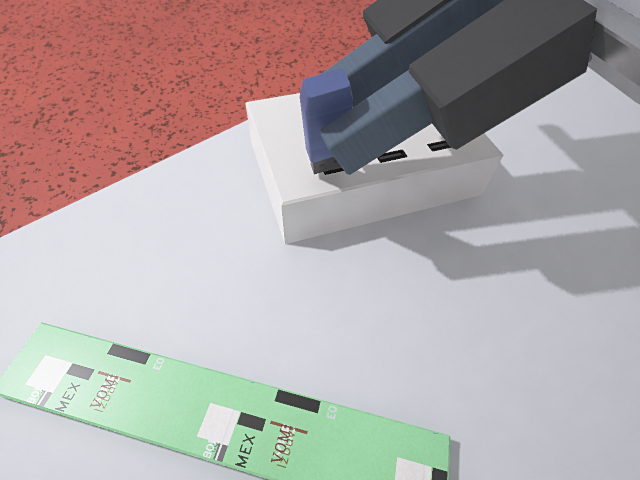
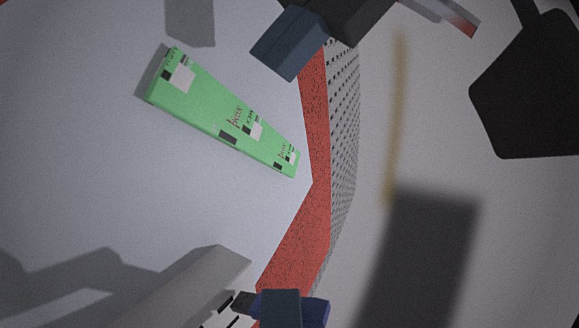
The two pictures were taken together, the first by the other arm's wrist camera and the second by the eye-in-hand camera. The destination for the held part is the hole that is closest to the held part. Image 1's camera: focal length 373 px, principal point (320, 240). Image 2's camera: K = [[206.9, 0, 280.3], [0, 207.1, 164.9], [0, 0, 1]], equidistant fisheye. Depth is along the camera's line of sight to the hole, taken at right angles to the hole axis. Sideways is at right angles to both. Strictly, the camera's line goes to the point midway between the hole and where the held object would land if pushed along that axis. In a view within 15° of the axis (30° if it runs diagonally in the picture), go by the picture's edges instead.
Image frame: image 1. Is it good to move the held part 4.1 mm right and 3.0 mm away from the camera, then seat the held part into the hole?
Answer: No. Tilt the held part's tail end 20 degrees away from the camera, pivoting on its tip. Then make that move, and guide it straight in.
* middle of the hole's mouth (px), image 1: (337, 167)
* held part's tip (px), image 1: (327, 165)
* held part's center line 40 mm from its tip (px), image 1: (326, 99)
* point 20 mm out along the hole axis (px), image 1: (341, 125)
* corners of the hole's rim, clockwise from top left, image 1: (320, 166), (350, 160), (354, 168), (324, 175)
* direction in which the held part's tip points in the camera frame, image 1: [0.02, 0.27, 0.96]
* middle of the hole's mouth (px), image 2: (225, 304)
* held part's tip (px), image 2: (236, 300)
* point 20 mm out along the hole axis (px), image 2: (257, 323)
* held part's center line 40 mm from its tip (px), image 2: (311, 313)
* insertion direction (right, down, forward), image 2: [-0.87, -0.17, 0.47]
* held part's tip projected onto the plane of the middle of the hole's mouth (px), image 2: (231, 297)
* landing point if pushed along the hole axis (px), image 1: (326, 172)

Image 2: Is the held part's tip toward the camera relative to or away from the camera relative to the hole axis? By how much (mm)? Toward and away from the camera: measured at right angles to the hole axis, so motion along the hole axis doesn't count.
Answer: away, 0.6 mm
